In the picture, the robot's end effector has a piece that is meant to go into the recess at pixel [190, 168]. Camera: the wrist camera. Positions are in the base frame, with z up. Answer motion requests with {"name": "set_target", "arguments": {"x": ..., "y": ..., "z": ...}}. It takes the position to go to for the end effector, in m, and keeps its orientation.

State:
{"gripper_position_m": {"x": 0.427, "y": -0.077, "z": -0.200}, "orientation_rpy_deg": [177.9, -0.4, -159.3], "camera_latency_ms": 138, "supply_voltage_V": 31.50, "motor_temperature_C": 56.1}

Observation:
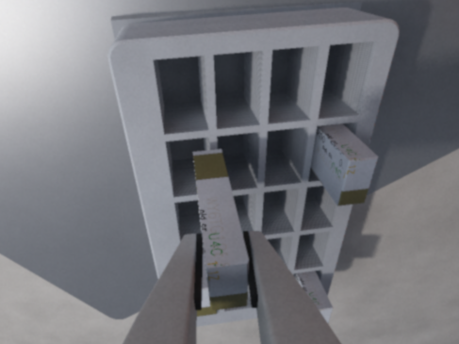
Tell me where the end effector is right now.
{"x": 0.427, "y": -0.077, "z": -0.200}

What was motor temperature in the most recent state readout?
56.1 C
